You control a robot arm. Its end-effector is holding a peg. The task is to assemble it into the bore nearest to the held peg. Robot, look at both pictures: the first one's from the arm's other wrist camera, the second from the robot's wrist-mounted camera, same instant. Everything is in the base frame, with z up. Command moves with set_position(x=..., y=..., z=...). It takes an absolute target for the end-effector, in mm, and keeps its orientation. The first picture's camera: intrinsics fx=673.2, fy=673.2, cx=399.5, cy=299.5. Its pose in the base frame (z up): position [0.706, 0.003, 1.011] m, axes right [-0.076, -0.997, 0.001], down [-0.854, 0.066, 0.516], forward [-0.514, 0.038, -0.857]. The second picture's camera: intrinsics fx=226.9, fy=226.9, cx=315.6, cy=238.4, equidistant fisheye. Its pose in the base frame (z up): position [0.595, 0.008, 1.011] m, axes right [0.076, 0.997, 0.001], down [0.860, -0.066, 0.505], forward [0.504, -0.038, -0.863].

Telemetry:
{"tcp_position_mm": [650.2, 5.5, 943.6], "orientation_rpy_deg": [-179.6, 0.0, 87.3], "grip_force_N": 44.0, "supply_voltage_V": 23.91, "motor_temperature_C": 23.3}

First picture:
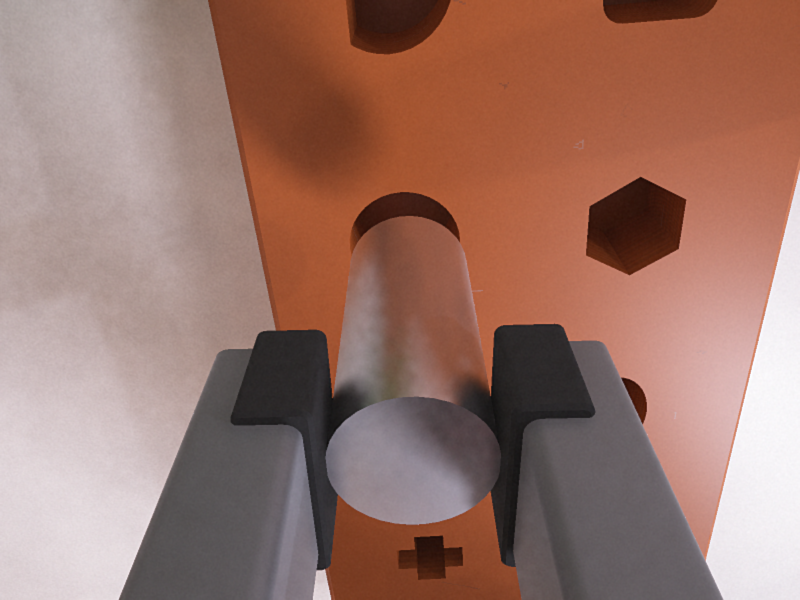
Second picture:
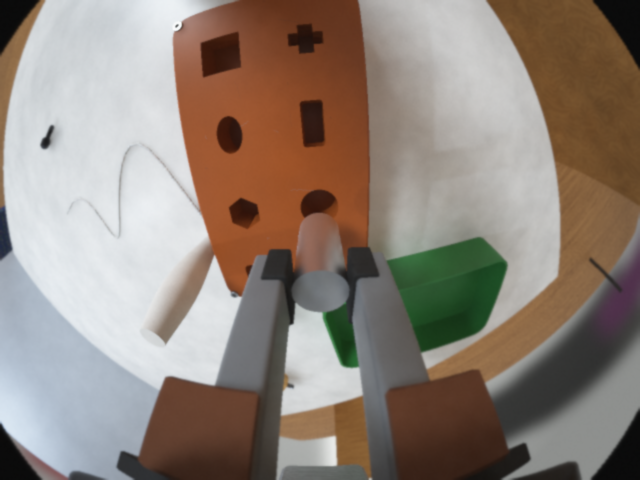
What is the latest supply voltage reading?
23.91 V
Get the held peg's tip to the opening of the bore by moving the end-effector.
set_position(x=645.4, y=6.3, z=923.8)
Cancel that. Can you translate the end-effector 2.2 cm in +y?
set_position(x=650.2, y=27.5, z=943.6)
